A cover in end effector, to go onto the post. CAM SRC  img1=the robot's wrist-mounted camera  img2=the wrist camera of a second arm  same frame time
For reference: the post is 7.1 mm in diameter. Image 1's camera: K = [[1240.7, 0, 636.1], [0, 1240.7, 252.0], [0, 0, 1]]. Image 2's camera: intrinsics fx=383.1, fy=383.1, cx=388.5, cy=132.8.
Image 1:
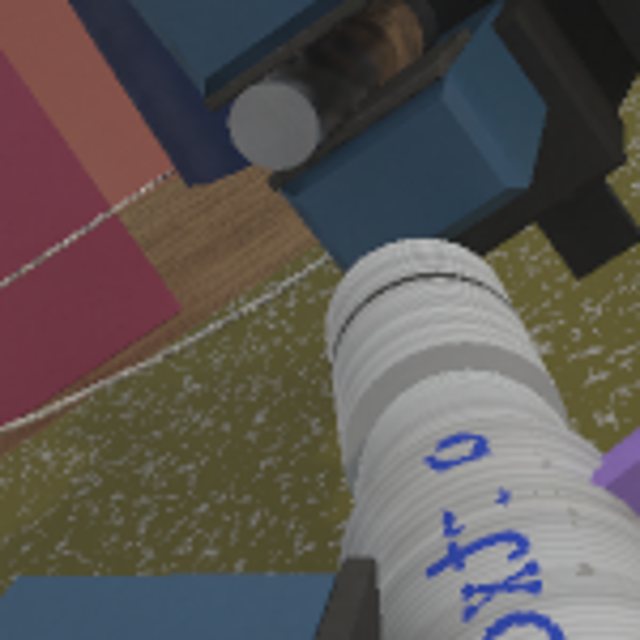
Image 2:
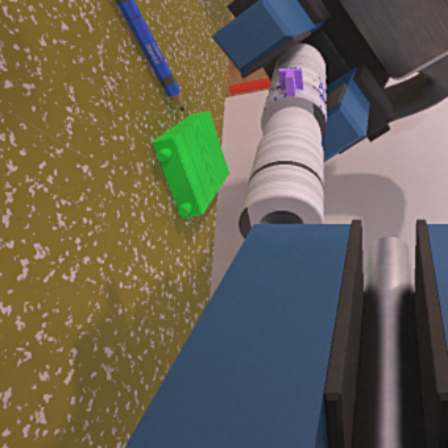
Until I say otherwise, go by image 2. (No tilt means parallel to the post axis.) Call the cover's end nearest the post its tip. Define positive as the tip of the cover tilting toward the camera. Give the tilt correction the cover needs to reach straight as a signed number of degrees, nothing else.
10
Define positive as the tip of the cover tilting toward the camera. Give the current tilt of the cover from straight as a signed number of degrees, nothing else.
-10
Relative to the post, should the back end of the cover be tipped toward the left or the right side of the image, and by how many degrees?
Toward the right side, 11 degrees
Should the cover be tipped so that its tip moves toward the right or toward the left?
Its tip should move toward the left.
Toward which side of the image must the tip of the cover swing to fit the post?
Left
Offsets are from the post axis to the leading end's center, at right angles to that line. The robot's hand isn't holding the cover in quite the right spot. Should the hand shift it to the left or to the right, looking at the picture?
It should shift it to the right.
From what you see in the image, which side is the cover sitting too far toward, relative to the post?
The left
